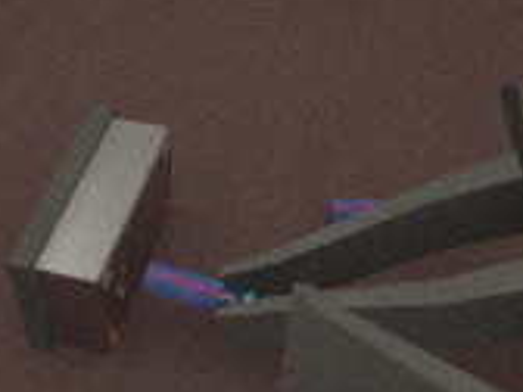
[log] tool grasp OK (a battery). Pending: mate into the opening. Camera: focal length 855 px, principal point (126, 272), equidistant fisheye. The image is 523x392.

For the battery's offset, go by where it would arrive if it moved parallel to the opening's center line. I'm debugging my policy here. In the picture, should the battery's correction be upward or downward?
Downward

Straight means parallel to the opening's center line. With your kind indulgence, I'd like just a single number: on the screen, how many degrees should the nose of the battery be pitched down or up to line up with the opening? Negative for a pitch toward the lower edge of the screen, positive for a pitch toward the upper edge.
-4.8°

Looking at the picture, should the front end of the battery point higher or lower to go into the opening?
lower

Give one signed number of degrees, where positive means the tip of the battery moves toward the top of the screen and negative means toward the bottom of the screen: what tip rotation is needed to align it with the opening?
-4.8
